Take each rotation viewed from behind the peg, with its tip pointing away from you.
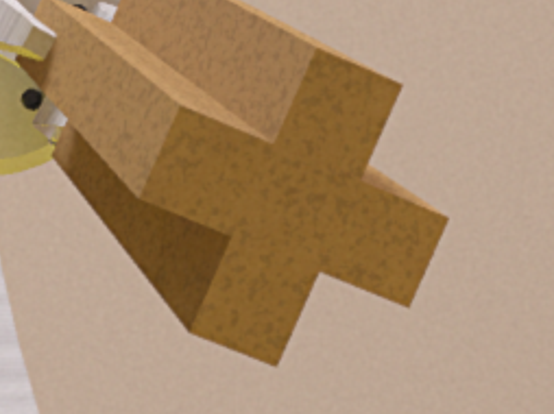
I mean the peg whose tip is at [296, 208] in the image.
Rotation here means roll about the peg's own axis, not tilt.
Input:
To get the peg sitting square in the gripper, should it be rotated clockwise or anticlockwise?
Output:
anticlockwise
